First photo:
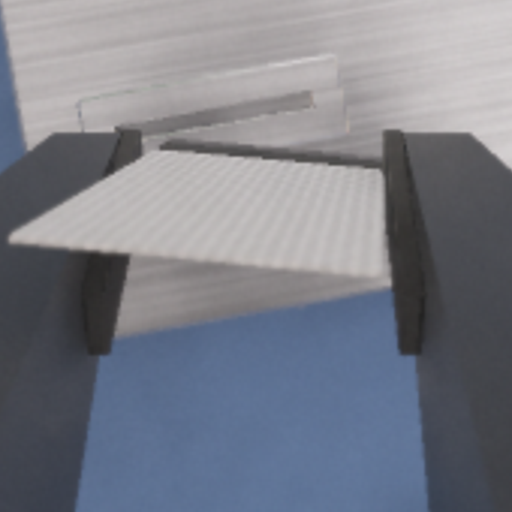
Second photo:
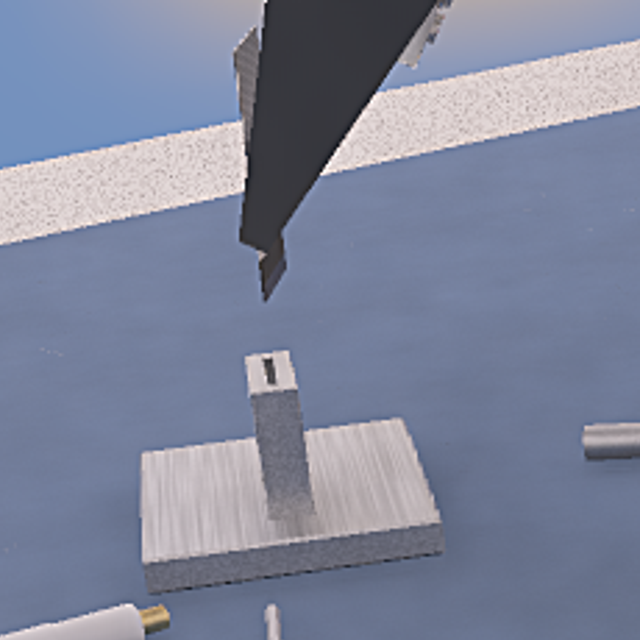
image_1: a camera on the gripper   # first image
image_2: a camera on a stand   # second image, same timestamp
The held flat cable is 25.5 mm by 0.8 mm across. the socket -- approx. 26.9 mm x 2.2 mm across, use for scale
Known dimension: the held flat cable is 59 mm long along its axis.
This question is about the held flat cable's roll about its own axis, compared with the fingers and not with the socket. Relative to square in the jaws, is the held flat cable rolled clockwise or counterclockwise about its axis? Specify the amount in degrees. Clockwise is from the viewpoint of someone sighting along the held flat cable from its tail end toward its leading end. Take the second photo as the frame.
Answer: 5° clockwise

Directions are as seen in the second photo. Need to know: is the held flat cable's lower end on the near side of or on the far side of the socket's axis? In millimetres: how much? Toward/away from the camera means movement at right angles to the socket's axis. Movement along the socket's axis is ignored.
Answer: 8.6 mm to the far side

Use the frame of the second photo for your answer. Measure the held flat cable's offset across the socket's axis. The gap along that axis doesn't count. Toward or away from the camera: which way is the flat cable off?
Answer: Away from the camera

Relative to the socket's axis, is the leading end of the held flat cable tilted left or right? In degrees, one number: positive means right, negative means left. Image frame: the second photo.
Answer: -1

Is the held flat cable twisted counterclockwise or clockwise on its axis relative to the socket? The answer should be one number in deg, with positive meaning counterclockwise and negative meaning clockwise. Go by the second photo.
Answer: -15

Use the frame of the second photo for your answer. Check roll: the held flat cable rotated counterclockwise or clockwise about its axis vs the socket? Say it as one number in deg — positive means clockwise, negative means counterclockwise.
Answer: 15

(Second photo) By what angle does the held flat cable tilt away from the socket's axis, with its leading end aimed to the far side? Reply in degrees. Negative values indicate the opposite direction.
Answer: 5

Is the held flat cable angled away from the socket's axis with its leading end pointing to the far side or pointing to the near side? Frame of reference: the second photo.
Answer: Far side

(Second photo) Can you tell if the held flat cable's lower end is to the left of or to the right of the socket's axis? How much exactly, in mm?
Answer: 4.2 mm right
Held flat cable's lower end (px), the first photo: (277, 150)
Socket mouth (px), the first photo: (213, 117)
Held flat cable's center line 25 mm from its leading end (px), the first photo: (252, 181)
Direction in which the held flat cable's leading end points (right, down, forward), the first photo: [0.08, -0.02, 1.00]
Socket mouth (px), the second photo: (270, 371)
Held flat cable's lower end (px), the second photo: (275, 284)
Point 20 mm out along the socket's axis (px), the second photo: (258, 289)
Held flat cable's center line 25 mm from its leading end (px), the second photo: (262, 182)
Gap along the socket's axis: 18.6 mm
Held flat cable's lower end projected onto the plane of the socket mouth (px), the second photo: (285, 360)
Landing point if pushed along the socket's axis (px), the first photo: (280, 137)

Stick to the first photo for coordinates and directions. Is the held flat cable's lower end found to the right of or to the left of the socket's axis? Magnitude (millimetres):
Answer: 9.1 mm right

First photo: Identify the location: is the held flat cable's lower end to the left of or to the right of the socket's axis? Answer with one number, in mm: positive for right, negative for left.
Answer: 9.1
